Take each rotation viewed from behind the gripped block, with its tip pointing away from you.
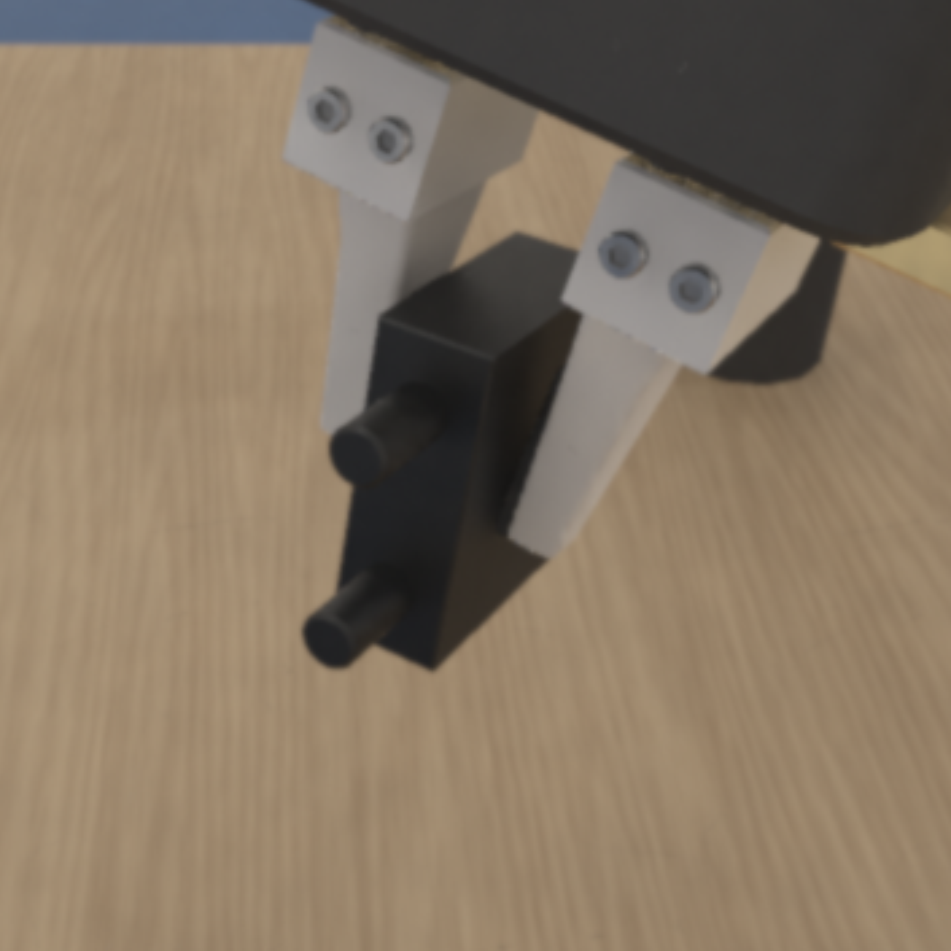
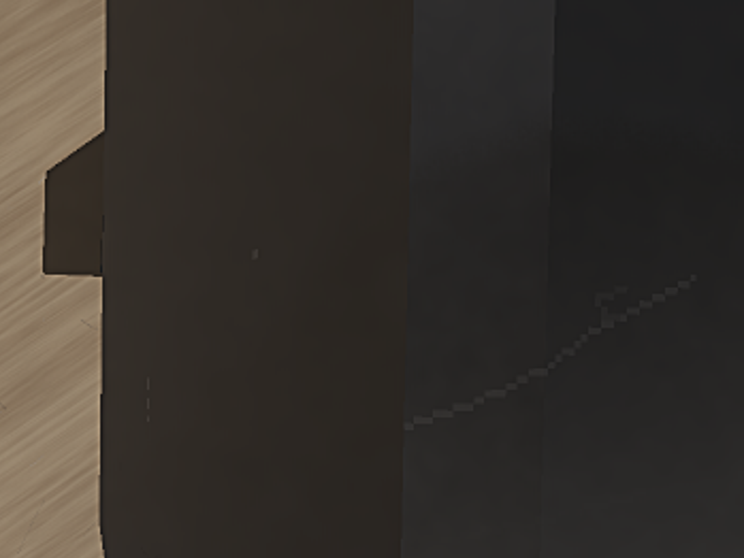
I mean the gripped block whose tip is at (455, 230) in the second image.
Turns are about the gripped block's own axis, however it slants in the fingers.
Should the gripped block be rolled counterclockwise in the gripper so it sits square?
Yes
